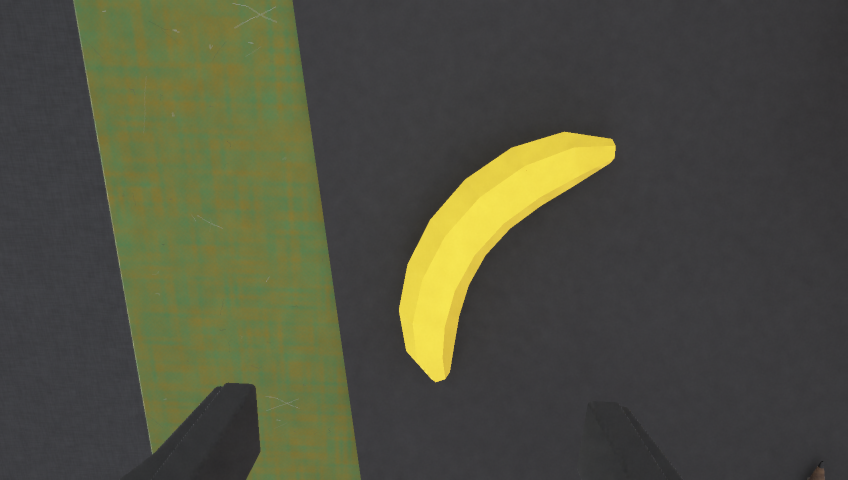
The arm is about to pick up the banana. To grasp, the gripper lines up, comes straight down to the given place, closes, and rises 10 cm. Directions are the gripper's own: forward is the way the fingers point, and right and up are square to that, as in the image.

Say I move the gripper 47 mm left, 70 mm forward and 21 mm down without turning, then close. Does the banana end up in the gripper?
No
